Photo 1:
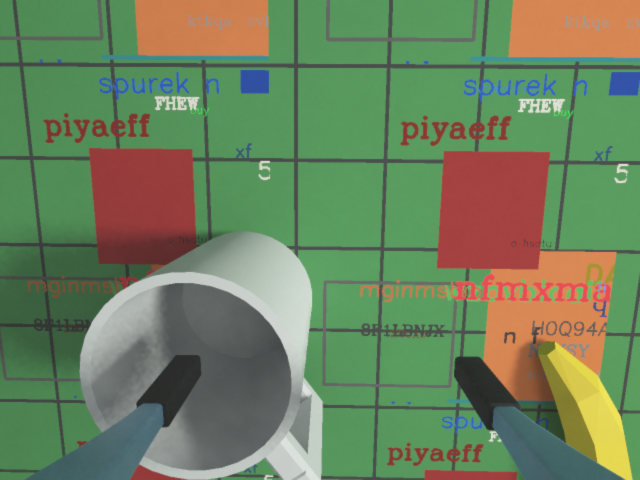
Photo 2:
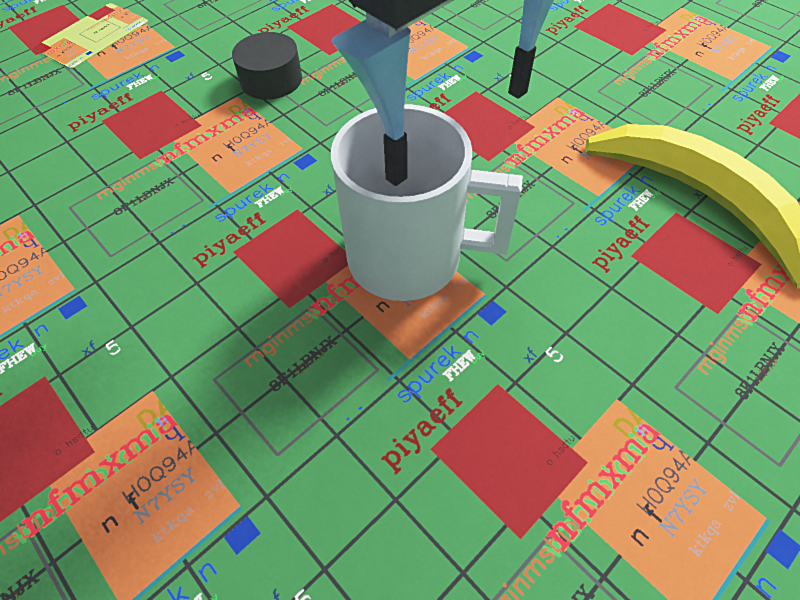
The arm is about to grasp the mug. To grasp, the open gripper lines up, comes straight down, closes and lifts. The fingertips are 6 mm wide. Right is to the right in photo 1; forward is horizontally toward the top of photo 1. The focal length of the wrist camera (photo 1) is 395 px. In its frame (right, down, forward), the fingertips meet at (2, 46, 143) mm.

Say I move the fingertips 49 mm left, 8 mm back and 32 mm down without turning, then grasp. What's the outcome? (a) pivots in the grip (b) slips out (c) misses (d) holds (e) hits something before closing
d
